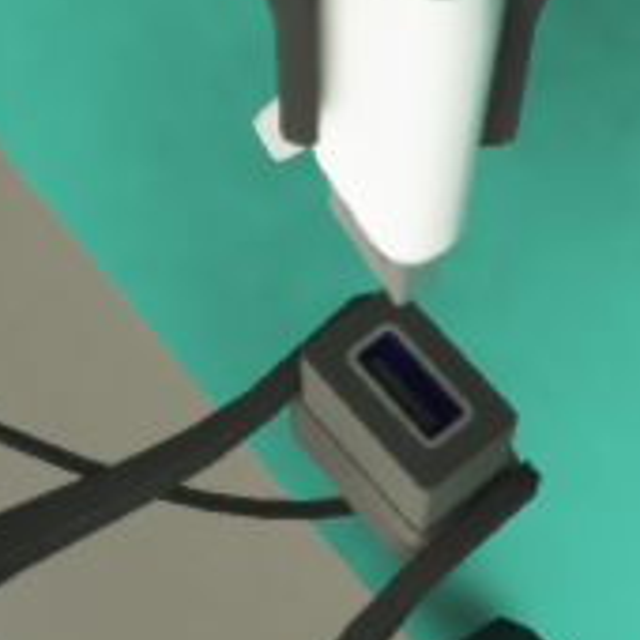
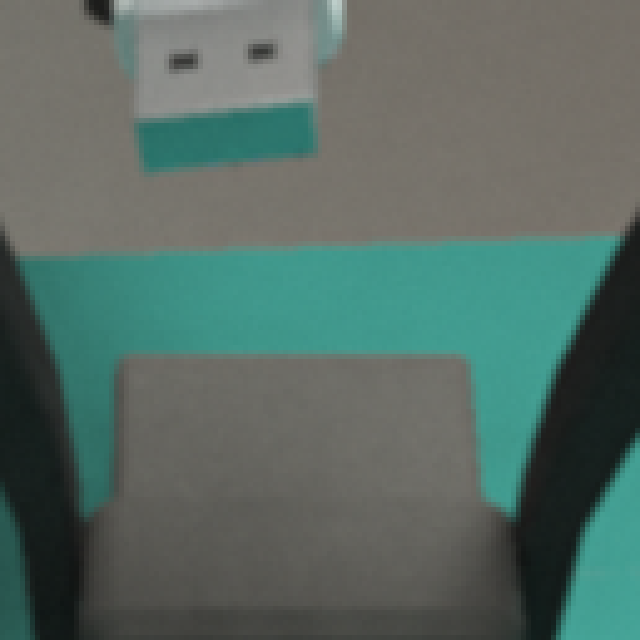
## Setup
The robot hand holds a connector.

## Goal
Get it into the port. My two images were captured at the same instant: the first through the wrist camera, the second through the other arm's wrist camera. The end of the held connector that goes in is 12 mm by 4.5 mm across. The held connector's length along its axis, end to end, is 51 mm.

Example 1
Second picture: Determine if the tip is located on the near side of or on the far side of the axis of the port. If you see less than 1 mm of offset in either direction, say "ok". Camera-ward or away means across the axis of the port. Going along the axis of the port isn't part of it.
Near side

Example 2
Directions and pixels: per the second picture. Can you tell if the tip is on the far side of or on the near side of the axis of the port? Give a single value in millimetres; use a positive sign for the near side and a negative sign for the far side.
1.7

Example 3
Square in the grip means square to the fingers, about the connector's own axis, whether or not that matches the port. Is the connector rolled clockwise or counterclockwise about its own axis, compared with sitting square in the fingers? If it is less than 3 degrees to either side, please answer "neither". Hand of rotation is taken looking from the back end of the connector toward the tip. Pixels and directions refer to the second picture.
Counterclockwise

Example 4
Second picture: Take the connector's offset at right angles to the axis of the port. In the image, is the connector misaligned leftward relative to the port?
Yes

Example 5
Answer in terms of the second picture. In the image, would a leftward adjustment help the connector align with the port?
No

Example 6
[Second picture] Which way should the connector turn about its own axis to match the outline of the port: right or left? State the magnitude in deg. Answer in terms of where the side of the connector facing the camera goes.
Right, 8 degrees

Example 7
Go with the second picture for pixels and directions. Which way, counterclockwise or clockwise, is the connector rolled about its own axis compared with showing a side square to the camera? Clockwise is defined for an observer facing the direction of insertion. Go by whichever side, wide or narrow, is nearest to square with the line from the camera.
Clockwise

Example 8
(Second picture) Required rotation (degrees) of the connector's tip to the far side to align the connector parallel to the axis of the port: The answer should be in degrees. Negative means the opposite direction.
0
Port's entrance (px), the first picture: (409, 384)
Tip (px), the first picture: (383, 245)
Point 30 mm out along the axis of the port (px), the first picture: (424, 260)
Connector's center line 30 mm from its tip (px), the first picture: (398, 74)
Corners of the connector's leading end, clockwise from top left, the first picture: (328, 206), (369, 183), (439, 284), (397, 308)
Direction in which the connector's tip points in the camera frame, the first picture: [-0.03, 0.33, 0.94]
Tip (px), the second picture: (226, 137)
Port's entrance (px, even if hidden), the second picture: (290, 446)
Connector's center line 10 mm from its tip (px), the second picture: (227, 50)
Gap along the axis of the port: 29.2 mm
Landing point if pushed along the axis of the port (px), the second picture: (228, 425)
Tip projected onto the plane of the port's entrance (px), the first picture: (375, 368)
